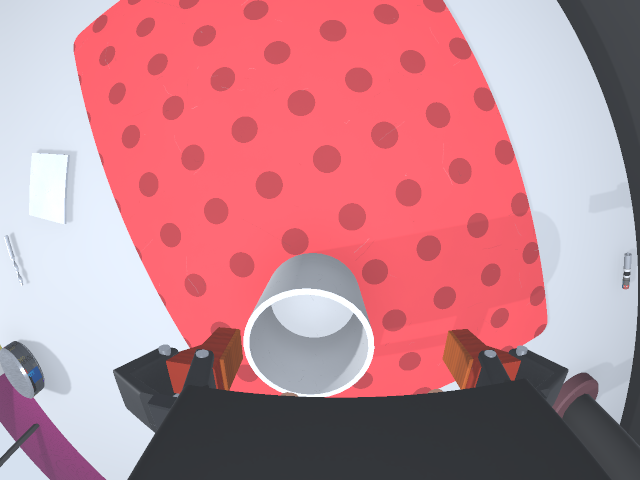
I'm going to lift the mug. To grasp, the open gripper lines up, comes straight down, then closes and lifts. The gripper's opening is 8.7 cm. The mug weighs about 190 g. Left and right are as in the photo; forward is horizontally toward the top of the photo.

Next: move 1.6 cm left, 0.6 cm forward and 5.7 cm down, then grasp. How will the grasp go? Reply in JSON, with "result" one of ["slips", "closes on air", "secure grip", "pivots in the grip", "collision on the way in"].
{"result": "slips"}

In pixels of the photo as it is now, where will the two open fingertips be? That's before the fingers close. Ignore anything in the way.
(239, 284) and (386, 288)

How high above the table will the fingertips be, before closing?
6.2 cm

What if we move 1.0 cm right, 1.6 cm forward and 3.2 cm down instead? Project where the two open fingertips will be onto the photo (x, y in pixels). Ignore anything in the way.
(273, 284) and (444, 286)

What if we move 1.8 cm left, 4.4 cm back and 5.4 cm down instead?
(243, 358) and (378, 362)

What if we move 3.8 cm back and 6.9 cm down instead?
(272, 339) and (401, 341)

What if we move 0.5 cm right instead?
(254, 344) and (455, 343)

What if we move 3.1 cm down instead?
(257, 313) and (424, 314)

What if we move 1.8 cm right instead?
(285, 346) and (481, 341)

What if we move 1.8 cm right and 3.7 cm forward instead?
(279, 259) and (494, 261)

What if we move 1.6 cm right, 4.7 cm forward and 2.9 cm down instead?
(285, 222) and (464, 227)
